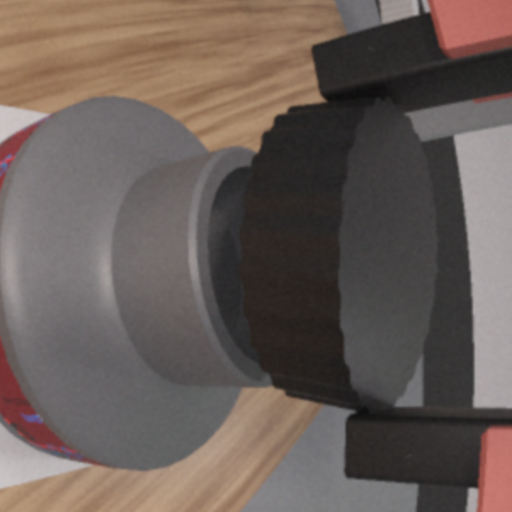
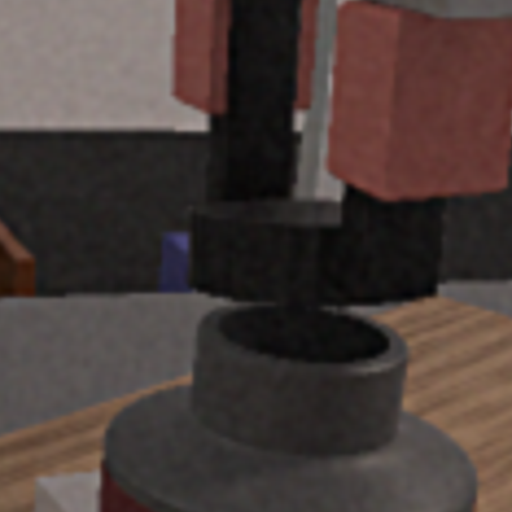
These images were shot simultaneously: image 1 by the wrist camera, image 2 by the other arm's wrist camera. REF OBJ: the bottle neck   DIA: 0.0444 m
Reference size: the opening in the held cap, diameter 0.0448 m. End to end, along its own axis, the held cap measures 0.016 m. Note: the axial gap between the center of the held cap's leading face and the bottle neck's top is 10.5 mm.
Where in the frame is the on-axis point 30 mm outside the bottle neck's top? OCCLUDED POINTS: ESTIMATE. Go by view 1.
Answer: (420, 246)
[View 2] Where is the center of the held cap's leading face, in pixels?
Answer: (309, 286)
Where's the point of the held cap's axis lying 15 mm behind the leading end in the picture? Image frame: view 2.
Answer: (311, 214)
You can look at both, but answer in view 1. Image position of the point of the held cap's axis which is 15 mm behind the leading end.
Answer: (395, 257)
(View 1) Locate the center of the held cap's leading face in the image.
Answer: (316, 252)
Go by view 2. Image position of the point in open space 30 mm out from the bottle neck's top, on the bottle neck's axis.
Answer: (319, 193)
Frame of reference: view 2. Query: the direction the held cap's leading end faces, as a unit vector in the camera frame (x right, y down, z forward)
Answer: [-0.01, 0.99, 0.16]
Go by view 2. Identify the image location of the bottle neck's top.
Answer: (303, 332)
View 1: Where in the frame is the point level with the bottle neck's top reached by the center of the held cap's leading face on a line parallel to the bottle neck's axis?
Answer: (266, 258)
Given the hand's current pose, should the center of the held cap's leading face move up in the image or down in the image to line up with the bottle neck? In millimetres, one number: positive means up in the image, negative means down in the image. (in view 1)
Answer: -1.0
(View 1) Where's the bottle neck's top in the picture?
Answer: (265, 264)
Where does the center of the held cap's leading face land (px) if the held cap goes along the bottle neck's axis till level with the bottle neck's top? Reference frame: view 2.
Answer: (303, 334)
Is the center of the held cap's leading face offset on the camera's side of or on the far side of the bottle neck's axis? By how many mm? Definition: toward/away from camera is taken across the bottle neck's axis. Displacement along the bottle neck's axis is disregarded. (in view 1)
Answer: far side, 0.6 mm
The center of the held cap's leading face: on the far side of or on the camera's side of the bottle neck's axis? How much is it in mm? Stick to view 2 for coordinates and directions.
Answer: camera's side, 1.2 mm
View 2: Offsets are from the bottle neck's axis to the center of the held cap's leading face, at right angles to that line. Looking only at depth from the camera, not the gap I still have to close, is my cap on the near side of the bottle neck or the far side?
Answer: It's on the near side.
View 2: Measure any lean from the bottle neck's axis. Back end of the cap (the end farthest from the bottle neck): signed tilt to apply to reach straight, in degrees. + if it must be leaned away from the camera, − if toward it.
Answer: -8°
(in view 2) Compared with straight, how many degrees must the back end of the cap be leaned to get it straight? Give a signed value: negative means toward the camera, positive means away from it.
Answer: -8°
